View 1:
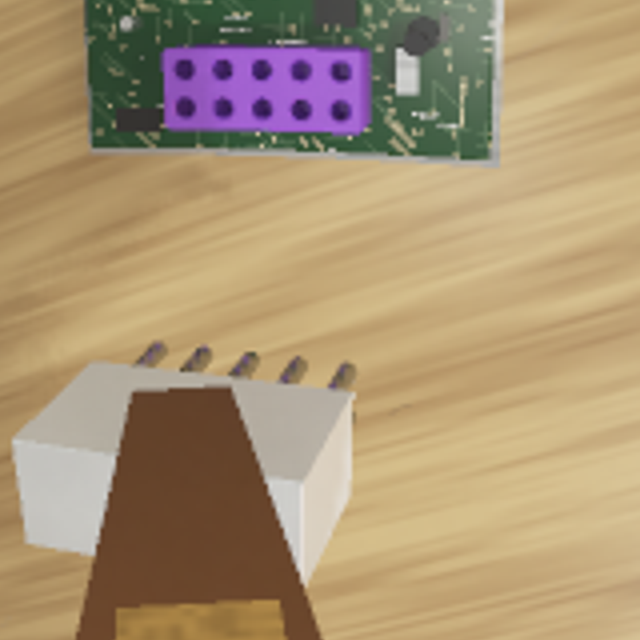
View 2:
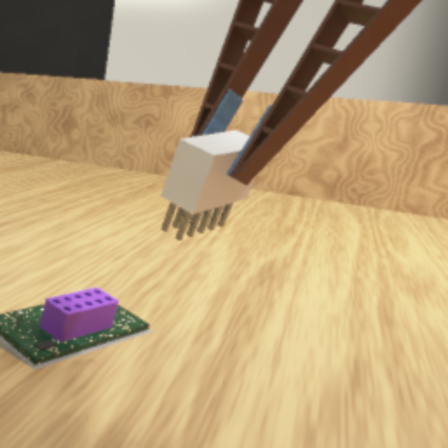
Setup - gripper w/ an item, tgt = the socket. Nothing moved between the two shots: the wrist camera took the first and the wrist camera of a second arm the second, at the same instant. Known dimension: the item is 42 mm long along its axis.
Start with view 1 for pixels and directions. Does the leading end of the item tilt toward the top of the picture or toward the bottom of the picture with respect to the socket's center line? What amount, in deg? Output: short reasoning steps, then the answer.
Leading end at [251, 382]
10 mm back along its center line: [232, 409]
If it were straight, that would be at [239, 402]
The difference has a component of 7.7 px toward the bottom of the picture
At about 6.05 px/mm, that's 7.7 / 6.05 = 1.3 mm
Its rear end leans asin(1.3 / 10) = 7° that way, so its leading end points toward the top of the picture
=> 7 degrees up
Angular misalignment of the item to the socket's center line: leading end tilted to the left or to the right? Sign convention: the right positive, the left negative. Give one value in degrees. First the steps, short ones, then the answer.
Leading end at [251, 382]
10 mm back along its center line: [232, 409]
If it were straight, that would be at [239, 402]
The difference has a component of 6.7 px to the left
At about 6.34 px/mm, that's 6.7 / 6.34 = 1.1 mm
Its rear end leans asin(1.1 / 10) = 6° that way, so its leading end points to the right
=> 6
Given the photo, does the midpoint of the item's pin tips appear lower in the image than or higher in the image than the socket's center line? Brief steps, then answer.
Leading end at [251, 382], socket at [261, 89]
Gap along the axis ≈ 58.1 mm
Pushed straight in, it lands at [306, 295]
Its miss has a component of 201.8 px toward the bottom of the picture
Scale that way ≈ 4.77 px/mm
Offset = 201.8 / 4.77 = 42.3 mm
=> Lower
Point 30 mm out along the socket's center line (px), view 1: [229, 102]
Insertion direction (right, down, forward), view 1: [0.31, -0.39, 0.86]
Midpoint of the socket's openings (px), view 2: [83, 299]
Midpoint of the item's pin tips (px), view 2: [193, 227]
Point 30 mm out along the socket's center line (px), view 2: [96, 248]
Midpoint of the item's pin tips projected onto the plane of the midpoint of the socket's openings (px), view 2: [158, 337]
